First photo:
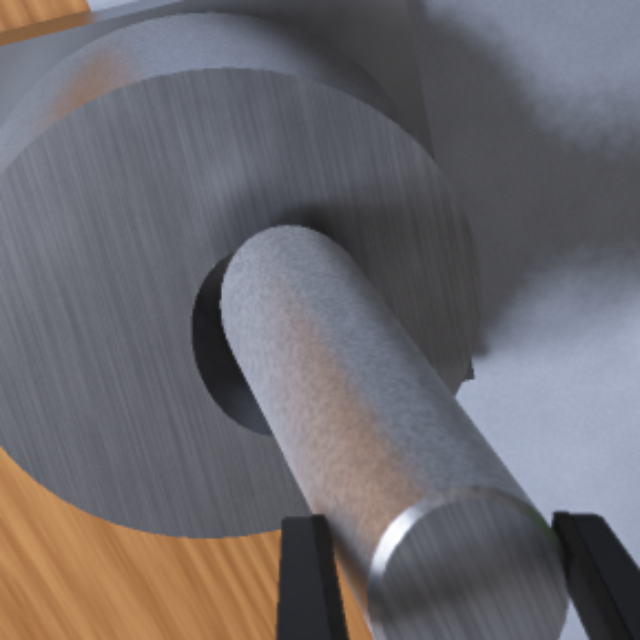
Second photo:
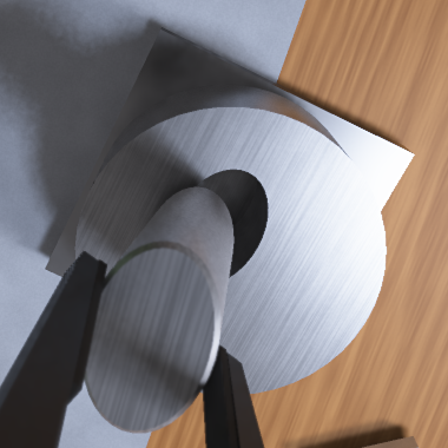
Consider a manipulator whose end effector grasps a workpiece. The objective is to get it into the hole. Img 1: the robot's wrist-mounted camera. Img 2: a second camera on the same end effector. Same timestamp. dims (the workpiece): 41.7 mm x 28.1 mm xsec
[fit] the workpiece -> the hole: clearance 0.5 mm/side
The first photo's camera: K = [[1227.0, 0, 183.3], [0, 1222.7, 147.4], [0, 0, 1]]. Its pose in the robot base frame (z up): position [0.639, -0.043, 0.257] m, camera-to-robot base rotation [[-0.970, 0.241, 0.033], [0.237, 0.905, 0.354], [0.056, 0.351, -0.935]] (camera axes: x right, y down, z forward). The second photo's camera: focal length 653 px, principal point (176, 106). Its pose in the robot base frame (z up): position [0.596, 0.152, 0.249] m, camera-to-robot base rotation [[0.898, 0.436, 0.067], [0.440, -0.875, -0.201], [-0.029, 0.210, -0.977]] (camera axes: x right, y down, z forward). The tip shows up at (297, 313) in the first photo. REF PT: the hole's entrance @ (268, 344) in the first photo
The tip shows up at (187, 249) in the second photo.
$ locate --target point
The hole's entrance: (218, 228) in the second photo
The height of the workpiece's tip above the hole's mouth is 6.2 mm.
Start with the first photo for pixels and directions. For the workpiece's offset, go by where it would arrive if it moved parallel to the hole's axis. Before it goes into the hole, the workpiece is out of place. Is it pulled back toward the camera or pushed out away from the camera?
Pulled back
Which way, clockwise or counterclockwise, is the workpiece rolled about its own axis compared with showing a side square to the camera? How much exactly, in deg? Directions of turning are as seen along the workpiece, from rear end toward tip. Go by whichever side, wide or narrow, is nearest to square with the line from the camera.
Clockwise, 5°
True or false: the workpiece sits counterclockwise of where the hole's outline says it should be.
True.
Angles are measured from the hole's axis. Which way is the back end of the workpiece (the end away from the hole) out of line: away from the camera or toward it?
Away from the camera
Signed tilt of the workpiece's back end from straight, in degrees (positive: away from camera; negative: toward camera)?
+7°
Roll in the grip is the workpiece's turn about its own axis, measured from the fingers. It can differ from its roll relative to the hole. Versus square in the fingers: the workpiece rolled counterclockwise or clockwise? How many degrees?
Counterclockwise, 23°
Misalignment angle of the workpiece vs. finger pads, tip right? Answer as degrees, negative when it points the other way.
-14
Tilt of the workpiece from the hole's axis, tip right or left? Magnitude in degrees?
Left, 9°
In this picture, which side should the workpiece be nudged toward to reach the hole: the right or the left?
It should be nudged toward the left.
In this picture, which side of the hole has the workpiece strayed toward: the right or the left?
It has strayed toward the right.
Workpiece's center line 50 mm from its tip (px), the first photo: (404, 488)
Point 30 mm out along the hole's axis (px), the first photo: (289, 432)
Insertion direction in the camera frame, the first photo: [-0.06, -0.35, 0.93]
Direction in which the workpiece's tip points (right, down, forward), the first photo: [-0.24, -0.41, 0.88]
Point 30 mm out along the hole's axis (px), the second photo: (221, 270)
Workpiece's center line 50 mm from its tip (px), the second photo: (165, 301)
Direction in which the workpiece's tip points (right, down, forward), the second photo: [0.12, -0.03, 0.99]
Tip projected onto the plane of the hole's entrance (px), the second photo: (187, 241)
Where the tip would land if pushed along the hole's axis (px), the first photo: (293, 298)
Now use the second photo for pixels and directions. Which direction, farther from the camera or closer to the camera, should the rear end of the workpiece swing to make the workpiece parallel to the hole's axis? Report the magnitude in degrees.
Farther, 10°
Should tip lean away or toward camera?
toward
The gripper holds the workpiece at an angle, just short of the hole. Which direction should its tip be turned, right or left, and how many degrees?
Left, 5 degrees
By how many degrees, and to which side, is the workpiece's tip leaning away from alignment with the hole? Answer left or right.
5 degrees, right
